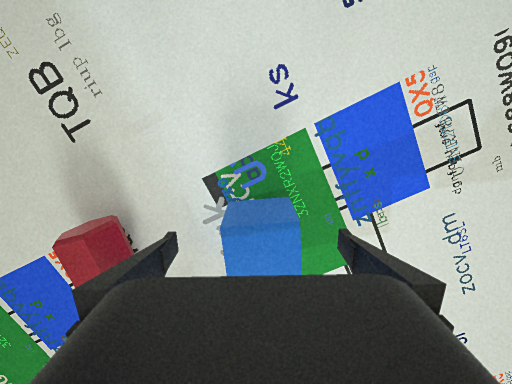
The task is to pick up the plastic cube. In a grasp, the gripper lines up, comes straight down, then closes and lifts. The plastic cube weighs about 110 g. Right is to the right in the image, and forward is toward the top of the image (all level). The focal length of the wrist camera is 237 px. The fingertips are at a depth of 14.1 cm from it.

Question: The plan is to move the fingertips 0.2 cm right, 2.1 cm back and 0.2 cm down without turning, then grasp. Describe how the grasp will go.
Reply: The fingers miss it, and close on air.

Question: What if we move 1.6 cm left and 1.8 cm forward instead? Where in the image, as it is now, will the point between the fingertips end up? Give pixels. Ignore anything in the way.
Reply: (229, 211)

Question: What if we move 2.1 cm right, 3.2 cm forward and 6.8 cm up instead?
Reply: (336, 254)

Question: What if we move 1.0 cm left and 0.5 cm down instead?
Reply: (241, 236)

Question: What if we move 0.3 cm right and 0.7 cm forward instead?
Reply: (262, 229)

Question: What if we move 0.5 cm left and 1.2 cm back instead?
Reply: (249, 257)

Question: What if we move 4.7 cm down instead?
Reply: (257, 211)

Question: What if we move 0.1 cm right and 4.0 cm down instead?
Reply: (258, 214)

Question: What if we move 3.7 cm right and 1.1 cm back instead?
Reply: (318, 256)
